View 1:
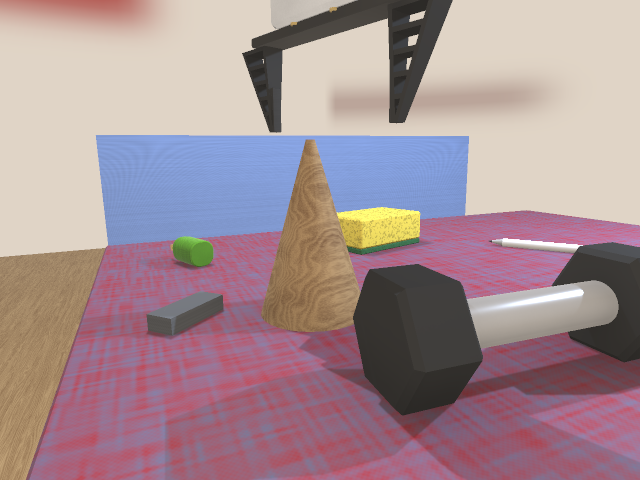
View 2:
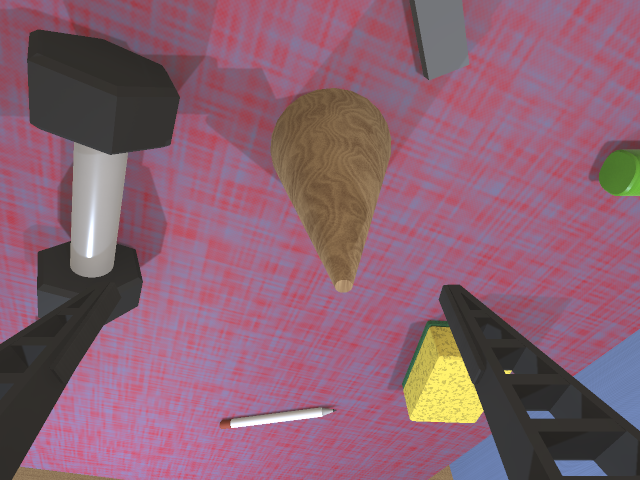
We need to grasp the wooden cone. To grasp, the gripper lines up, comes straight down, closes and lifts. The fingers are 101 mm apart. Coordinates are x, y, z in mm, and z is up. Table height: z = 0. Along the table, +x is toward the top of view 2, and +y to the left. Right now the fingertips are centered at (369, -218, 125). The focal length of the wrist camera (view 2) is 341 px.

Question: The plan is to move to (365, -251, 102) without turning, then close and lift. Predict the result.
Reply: It's held firmly, and lifts cleanly.

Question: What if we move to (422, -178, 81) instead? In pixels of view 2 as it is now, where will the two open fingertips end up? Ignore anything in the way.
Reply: (3, 76) and (314, 82)

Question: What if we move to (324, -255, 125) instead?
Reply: (253, 372) and (509, 372)

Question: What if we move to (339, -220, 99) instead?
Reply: (176, 296) and (412, 298)

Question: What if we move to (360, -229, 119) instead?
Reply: (168, 296) and (462, 297)
